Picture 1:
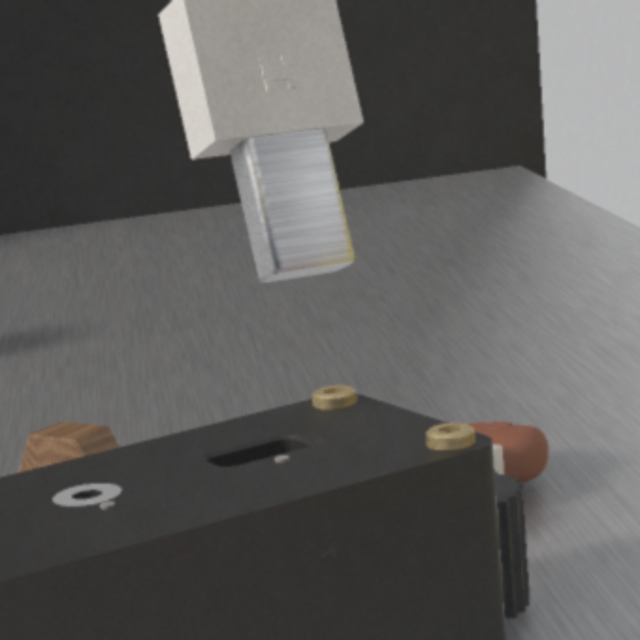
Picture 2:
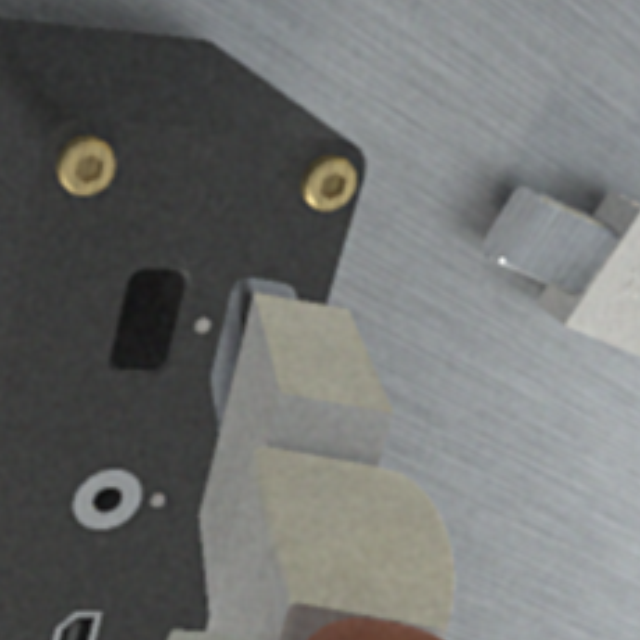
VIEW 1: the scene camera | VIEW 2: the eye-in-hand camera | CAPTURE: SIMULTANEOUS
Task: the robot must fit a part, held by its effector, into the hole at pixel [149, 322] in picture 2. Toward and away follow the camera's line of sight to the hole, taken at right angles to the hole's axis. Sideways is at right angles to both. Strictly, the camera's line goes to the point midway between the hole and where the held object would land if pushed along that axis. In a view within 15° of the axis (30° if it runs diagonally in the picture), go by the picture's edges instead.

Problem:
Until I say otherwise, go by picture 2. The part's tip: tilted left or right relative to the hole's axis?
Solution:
Right
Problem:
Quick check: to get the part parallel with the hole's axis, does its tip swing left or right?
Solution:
Left
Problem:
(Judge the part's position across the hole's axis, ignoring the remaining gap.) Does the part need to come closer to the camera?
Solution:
No.
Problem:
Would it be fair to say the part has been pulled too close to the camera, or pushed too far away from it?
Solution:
pulled
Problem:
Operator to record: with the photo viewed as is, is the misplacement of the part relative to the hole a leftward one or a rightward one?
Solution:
Rightward
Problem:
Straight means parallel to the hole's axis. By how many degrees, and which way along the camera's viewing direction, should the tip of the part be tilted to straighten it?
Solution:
17° toward the camera
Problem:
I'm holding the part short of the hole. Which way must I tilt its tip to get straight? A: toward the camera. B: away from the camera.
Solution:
A
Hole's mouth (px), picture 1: (258, 450)
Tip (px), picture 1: (307, 272)
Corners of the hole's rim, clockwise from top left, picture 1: (201, 456), (288, 433), (315, 443), (225, 467)
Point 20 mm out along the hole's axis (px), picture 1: (242, 316)
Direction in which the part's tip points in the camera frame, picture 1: [0.22, 0.98, 0.00]
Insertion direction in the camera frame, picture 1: [0.12, 0.93, 0.34]
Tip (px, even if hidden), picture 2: (252, 336)
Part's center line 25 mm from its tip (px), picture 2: (277, 443)
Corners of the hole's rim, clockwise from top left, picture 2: (132, 269), (190, 272), (165, 373), (109, 372)
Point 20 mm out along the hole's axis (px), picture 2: (210, 403)
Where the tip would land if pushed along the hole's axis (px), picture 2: (171, 244)
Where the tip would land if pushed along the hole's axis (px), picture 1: (324, 433)
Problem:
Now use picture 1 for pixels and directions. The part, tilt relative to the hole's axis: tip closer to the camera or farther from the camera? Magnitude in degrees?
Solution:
19 degrees closer
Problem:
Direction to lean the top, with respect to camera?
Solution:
Toward the camera.
